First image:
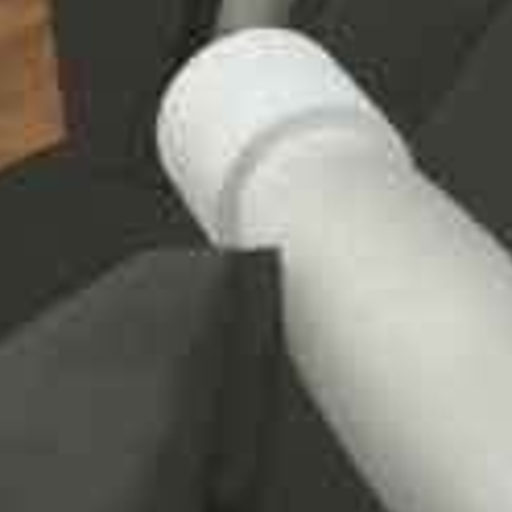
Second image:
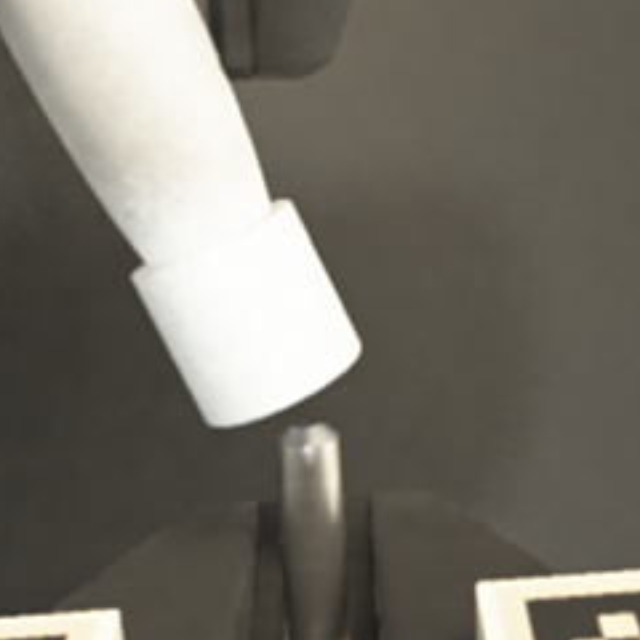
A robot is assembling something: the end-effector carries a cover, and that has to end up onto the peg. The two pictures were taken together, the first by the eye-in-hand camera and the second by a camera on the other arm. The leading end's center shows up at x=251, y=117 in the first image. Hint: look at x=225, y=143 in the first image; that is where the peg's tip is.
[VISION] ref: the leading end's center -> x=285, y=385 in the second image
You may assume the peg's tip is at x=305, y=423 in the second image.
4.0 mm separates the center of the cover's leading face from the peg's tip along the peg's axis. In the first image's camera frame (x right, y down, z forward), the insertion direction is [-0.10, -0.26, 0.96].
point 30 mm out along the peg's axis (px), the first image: x=181, y=366
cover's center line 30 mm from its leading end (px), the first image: x=429, y=349
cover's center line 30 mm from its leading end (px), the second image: x=96, y=12
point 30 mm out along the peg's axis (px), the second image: x=279, y=31
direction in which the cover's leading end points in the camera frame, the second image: [0.42, 0.89, 0.21]
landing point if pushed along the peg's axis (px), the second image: x=289, y=437
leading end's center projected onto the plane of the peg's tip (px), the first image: x=255, y=94
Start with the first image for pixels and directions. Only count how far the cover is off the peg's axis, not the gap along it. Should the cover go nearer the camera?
No
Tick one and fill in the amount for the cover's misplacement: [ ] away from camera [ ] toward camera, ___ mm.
Toward camera, 3.8 mm
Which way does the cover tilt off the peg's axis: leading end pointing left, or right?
left
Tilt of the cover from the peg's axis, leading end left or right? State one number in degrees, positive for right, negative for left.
-22
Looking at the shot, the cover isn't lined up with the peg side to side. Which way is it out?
Right
